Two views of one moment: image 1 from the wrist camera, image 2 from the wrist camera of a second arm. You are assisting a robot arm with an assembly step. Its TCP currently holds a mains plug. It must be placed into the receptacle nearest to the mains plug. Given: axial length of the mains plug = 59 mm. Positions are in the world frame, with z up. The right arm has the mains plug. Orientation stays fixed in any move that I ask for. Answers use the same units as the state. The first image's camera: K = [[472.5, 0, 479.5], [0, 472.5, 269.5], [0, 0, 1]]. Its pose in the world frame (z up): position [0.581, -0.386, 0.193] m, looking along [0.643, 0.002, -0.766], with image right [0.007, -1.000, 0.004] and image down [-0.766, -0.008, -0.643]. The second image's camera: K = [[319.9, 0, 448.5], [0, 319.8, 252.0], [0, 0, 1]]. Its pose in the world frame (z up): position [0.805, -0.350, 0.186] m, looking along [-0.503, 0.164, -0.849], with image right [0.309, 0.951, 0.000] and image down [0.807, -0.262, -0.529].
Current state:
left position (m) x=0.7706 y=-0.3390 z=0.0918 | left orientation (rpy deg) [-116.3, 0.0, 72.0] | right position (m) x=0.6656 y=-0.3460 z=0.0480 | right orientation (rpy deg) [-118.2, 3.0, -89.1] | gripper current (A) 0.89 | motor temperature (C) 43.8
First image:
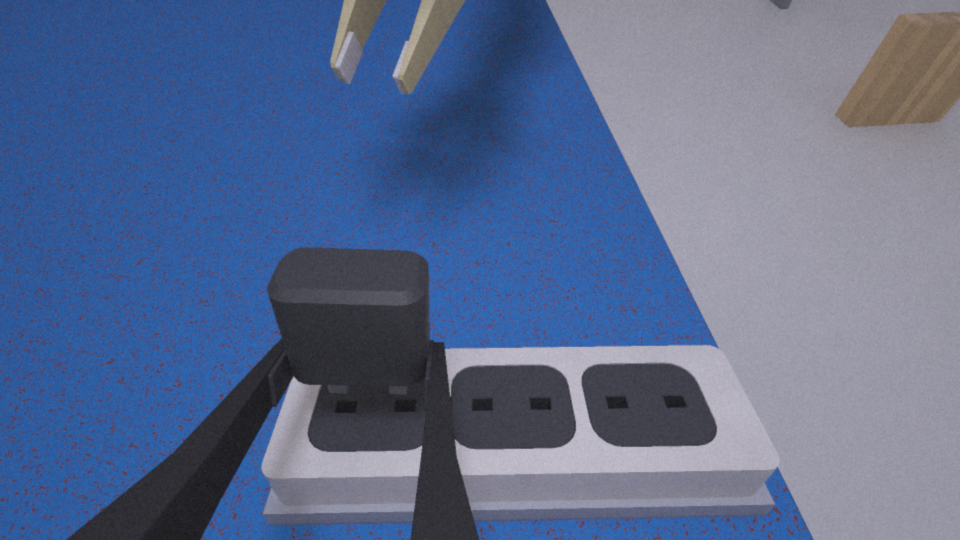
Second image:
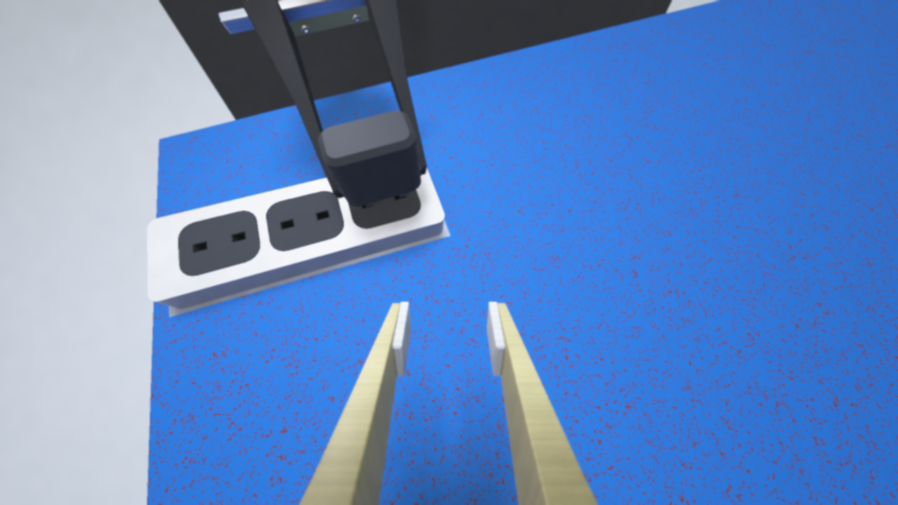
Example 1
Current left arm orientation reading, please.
[-116.3, 0.0, 72.0]
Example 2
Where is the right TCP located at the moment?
x=0.6656 y=-0.3460 z=0.0480
